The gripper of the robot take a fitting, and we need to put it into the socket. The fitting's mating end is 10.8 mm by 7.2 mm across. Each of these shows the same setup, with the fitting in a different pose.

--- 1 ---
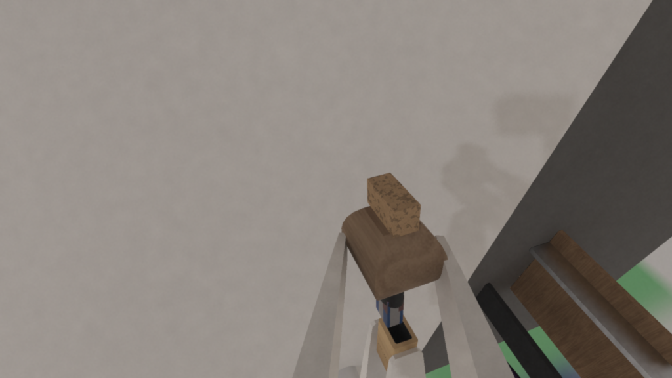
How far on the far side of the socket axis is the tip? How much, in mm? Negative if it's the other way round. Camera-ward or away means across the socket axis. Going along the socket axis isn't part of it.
0.5

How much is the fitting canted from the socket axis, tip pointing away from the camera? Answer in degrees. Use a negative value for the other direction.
2

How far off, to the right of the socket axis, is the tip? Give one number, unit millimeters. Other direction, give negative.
-4.2

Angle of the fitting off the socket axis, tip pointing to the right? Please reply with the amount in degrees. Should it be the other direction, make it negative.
2

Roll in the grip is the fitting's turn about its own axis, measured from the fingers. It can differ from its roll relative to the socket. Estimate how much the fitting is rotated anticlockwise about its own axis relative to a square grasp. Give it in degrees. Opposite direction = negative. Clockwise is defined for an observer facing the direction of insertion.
24

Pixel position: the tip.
[389, 315]

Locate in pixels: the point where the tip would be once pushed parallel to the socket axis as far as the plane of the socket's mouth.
[387, 326]

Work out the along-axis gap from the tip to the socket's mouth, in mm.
7.9 mm

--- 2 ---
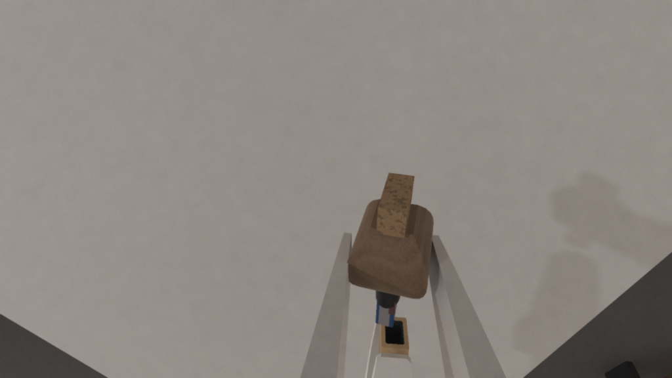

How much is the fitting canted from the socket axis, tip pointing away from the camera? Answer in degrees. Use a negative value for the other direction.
2

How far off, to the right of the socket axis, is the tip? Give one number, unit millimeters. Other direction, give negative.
-4.0

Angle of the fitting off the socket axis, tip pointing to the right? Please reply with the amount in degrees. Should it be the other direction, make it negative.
-1

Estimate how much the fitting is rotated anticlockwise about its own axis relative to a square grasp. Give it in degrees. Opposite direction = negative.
-11

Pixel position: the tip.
[386, 314]

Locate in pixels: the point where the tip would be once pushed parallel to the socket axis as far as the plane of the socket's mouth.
[385, 330]

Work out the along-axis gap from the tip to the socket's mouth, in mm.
11.1 mm

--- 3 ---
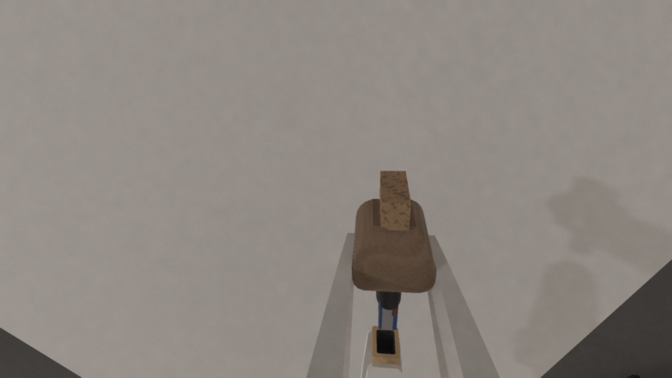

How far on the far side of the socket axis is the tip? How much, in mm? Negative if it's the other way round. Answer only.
0.0

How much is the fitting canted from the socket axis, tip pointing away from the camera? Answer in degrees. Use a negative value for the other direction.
0

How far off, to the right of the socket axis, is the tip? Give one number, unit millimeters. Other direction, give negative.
0.0

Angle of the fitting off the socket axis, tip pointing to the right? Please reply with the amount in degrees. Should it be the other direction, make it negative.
0

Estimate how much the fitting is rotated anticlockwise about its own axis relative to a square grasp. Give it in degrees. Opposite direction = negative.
0

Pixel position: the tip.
[387, 318]

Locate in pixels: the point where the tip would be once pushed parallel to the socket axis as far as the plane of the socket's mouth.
[385, 341]

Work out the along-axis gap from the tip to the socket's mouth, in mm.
15.1 mm

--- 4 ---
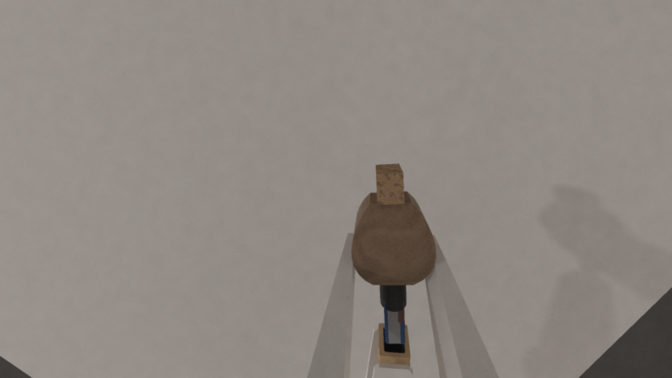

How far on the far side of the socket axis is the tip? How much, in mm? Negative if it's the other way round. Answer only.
-1.6

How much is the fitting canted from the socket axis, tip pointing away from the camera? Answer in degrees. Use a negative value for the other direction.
-14

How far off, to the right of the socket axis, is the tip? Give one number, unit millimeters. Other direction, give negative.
0.2

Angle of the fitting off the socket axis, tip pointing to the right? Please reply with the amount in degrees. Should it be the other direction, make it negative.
5

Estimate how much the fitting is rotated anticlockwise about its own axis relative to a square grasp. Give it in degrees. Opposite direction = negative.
0

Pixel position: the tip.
[394, 334]

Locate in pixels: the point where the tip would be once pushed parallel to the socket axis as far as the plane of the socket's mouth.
[394, 342]

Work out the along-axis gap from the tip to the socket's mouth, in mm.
4.7 mm

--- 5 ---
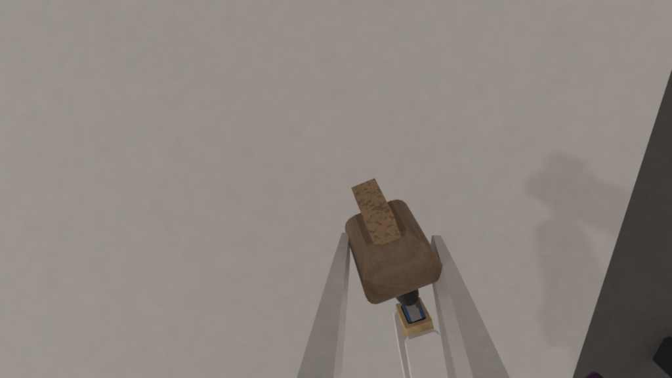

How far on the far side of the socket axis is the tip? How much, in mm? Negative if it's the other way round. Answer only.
-2.3

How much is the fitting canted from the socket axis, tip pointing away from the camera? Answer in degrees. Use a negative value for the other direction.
15

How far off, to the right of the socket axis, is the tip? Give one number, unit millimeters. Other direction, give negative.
0.3

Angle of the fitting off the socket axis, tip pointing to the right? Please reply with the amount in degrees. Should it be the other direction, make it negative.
4

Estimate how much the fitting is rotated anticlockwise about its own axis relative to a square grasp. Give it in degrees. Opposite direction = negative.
16

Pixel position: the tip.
[412, 309]

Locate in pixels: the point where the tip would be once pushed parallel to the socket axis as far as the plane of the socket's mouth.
[414, 315]

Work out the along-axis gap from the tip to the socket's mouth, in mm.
3.6 mm

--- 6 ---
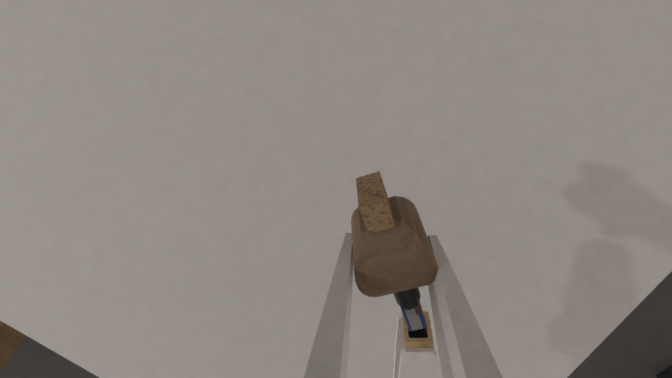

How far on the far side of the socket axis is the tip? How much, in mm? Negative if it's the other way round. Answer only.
-4.6

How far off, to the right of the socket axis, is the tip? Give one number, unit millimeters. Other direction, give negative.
-0.4

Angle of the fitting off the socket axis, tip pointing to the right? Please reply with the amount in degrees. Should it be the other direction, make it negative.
12

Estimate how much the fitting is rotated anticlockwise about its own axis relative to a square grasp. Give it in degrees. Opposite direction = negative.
5

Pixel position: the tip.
[415, 318]

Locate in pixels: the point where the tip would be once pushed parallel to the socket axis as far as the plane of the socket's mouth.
[416, 335]

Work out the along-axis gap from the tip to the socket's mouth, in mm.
10.6 mm

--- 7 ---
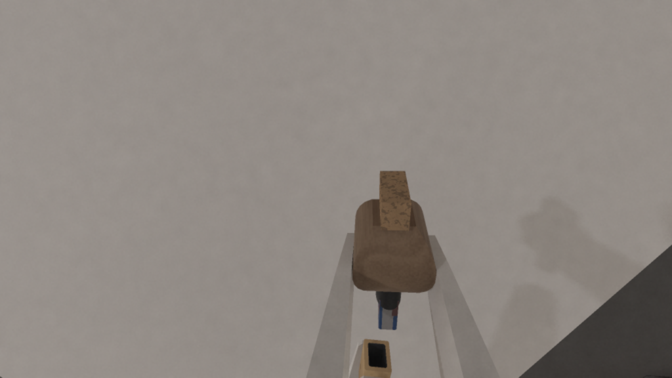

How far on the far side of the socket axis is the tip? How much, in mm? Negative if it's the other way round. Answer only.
1.7

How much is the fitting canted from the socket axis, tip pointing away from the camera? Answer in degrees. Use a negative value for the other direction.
4

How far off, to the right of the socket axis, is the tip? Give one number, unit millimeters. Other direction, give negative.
0.9

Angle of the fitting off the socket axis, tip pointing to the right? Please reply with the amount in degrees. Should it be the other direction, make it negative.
5

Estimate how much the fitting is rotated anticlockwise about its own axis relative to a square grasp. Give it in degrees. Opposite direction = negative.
1

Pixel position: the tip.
[386, 318]

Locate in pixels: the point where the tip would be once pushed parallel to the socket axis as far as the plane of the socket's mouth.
[379, 352]

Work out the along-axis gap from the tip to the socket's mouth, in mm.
21.7 mm

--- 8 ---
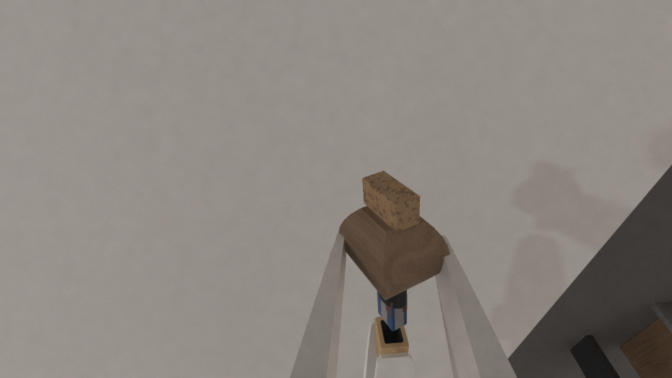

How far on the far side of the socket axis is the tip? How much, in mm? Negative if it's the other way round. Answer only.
-0.1

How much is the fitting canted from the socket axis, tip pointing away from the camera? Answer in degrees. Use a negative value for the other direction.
1

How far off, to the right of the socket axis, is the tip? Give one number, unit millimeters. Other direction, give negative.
0.1

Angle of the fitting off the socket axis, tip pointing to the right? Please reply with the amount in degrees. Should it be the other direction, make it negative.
2

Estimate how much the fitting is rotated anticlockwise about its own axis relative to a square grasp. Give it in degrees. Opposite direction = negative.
32

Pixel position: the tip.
[392, 318]

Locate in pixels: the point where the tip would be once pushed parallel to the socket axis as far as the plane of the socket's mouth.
[391, 331]

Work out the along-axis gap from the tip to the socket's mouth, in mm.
8.2 mm
